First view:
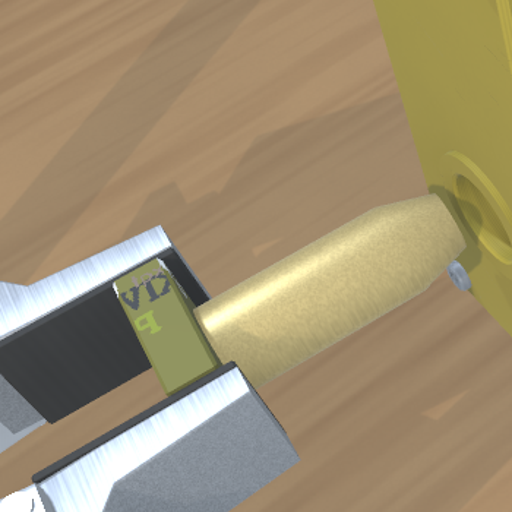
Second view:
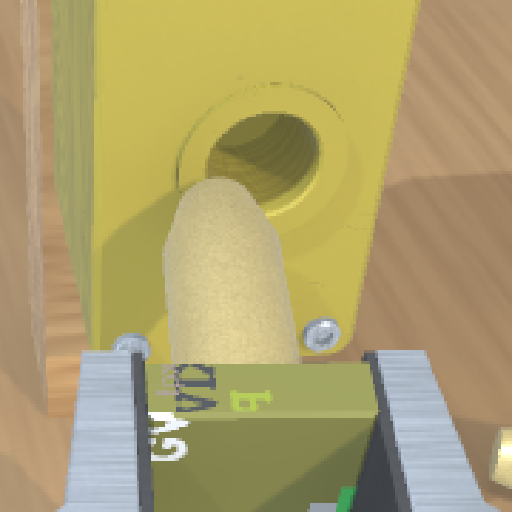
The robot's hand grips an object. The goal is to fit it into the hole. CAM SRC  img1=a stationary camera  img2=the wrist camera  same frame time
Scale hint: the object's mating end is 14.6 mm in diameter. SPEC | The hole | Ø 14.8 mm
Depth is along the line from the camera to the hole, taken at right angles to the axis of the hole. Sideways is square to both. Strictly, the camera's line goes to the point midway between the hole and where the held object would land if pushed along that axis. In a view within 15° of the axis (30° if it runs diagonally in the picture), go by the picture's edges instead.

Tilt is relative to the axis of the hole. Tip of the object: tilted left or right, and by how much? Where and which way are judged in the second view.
Right by 8°
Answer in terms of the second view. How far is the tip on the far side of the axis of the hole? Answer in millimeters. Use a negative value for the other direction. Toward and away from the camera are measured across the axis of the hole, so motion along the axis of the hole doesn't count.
+1
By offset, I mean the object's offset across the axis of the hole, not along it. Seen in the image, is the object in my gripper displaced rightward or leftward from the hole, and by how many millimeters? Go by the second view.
Leftward, 8 mm
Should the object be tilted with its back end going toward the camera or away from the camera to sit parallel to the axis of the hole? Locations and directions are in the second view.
toward
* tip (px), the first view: (450, 220)
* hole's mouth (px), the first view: (482, 219)
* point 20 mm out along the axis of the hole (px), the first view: (366, 290)
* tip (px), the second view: (215, 207)
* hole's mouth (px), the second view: (263, 167)
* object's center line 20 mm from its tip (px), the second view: (229, 316)
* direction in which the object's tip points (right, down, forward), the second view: [-0.02, -0.78, 0.62]
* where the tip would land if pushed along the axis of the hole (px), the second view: (211, 197)
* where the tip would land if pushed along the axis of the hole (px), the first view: (462, 212)
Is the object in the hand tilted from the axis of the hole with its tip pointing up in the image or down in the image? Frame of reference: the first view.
down
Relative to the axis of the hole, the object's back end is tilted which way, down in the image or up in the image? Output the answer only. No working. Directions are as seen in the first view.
up
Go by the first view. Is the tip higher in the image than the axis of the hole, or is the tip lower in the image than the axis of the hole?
higher
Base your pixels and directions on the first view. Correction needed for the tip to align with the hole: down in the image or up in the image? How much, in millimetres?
down, 2 mm
